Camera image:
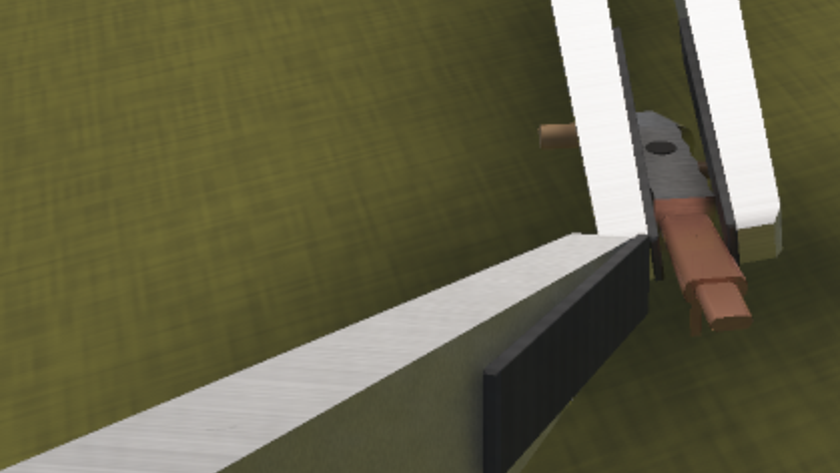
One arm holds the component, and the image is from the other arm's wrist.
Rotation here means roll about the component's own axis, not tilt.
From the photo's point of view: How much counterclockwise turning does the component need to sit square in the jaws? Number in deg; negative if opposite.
9
